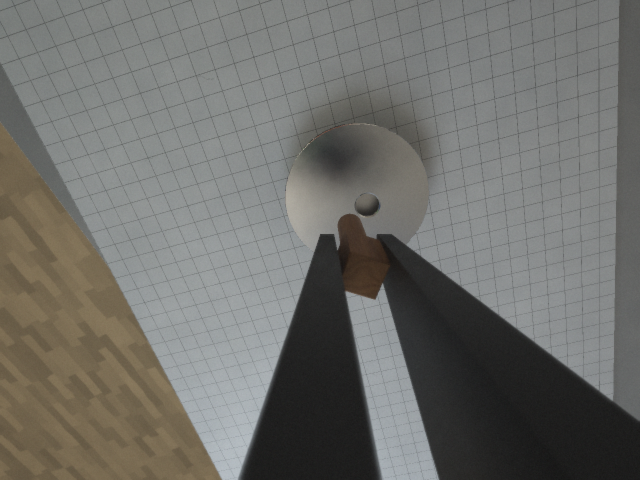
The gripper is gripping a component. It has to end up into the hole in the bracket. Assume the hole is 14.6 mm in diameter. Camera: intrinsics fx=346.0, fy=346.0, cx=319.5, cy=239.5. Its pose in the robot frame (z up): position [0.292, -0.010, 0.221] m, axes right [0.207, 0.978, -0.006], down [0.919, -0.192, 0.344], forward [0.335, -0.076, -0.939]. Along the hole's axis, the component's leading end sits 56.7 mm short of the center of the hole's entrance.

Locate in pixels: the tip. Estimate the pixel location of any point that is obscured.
(349, 225)

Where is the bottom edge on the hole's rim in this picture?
(366, 216)

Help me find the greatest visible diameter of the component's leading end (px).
24 px

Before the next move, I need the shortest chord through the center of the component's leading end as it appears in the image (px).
23 px

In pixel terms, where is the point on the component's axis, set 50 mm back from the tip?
(362, 271)

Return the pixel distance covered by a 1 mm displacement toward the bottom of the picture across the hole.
1.6

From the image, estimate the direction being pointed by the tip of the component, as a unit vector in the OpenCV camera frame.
[0.00, -0.34, 0.94]

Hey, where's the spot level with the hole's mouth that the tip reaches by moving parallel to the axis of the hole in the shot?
(342, 197)

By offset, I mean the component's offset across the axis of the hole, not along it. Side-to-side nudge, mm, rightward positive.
15.5 mm

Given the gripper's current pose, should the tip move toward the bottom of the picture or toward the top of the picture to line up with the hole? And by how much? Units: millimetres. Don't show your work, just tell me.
Down, 5.1 mm

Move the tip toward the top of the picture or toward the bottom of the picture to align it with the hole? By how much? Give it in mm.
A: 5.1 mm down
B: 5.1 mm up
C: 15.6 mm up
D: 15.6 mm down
A

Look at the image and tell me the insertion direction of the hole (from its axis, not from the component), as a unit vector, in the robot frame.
[0.00, 0.00, -1.00]

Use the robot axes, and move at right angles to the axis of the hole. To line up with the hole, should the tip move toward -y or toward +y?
+y

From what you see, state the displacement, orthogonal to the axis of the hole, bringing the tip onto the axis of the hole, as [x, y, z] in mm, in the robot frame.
[8.1, 14.1, 0.0]

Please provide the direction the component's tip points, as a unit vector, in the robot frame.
[0.00, -0.01, -1.00]

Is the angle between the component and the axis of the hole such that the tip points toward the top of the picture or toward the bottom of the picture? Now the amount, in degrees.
0 deg

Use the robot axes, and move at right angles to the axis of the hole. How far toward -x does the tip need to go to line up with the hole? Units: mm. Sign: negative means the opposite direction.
-8.1
